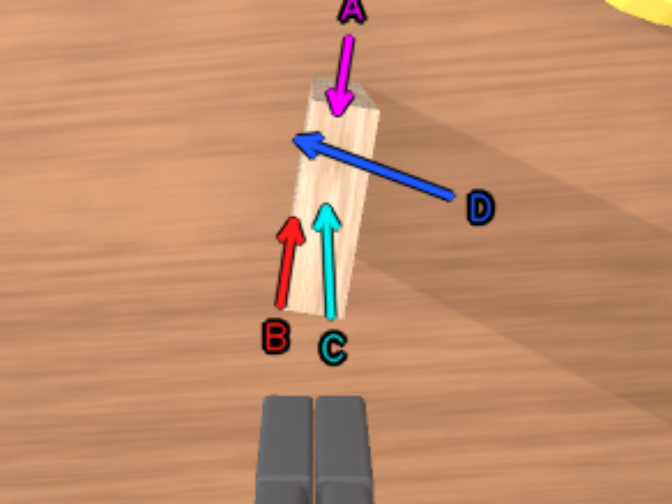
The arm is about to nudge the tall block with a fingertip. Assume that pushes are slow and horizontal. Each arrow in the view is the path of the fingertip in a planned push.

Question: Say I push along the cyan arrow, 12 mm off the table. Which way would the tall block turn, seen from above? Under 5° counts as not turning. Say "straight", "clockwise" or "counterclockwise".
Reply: straight

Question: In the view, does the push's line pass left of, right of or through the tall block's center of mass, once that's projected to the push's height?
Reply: Through it

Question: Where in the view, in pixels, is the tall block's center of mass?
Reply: (325, 178)

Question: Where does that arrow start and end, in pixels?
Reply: From (331, 316) to (326, 208)
